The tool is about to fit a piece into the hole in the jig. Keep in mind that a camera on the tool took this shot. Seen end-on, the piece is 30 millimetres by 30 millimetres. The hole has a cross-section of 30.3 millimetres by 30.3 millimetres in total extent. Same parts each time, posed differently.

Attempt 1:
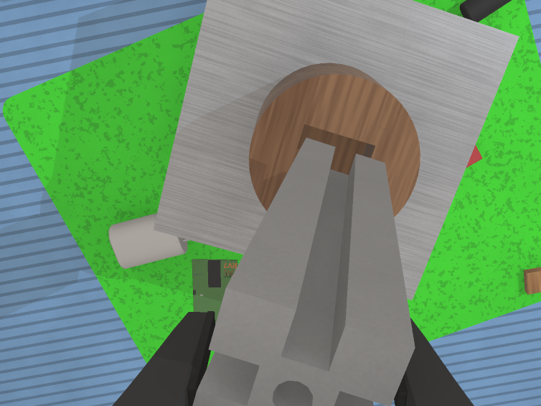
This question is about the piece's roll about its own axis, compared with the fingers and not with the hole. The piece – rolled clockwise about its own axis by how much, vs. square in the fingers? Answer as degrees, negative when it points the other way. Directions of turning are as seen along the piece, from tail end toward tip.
15
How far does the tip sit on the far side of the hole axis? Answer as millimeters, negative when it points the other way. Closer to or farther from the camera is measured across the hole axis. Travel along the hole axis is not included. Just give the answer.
-0.1
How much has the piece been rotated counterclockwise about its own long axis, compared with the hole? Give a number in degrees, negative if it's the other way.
0
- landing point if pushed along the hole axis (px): (328, 170)
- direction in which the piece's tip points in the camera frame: [0.09, -0.31, 0.95]

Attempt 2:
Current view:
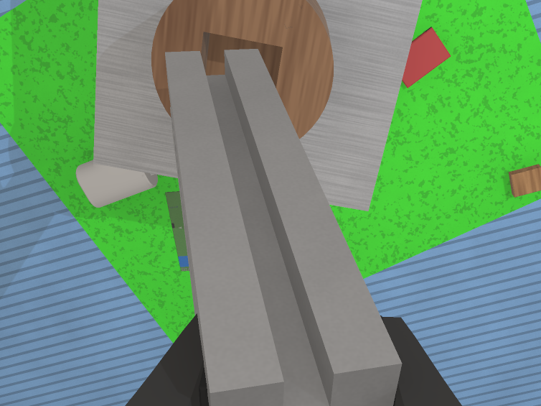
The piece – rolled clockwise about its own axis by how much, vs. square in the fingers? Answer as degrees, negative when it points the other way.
1
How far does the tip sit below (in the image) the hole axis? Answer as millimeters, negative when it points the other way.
-2.5
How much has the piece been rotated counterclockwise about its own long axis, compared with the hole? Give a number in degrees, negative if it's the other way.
9
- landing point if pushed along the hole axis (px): (226, 72)
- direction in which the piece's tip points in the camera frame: [-0.23, -0.60, 0.77]

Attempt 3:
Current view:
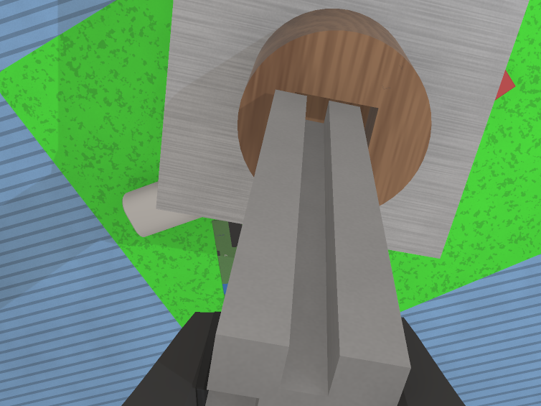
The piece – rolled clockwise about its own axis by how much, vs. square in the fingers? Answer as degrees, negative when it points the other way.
10
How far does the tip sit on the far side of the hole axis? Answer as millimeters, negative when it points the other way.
-2.2
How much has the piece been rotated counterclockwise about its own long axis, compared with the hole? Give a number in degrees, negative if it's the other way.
-1
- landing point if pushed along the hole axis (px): (309, 134)
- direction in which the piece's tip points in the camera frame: [0.02, -0.47, 0.88]

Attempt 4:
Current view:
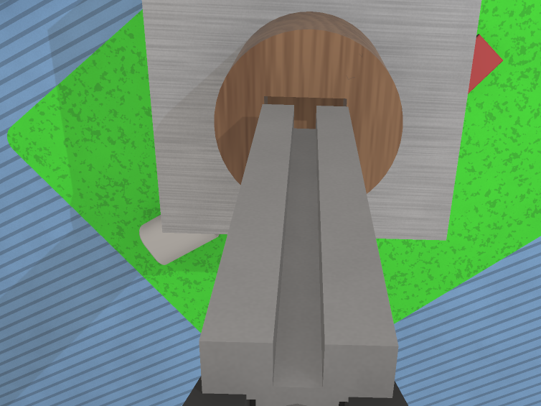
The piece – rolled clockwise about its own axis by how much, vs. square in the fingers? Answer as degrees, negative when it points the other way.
0
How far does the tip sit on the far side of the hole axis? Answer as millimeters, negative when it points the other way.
0.0
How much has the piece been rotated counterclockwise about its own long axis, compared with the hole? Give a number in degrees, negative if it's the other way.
0
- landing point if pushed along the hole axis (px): (304, 137)
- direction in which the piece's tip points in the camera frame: [0.00, -0.45, 0.89]

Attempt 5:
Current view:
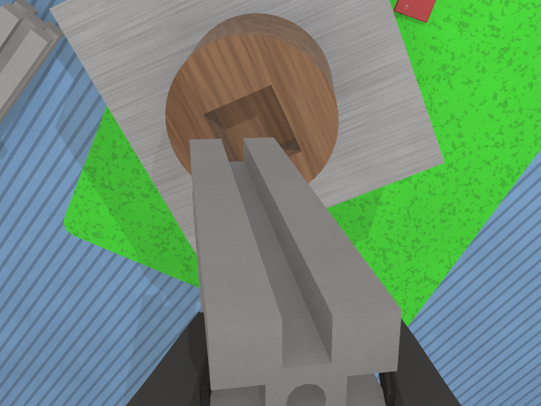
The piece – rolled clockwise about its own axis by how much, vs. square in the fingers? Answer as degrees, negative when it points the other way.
-1
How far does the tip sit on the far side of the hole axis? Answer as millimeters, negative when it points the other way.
6.7
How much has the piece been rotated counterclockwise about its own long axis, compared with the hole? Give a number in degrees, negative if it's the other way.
-25
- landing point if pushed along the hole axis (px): (241, 146)
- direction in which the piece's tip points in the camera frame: [-0.20, -0.34, 0.92]
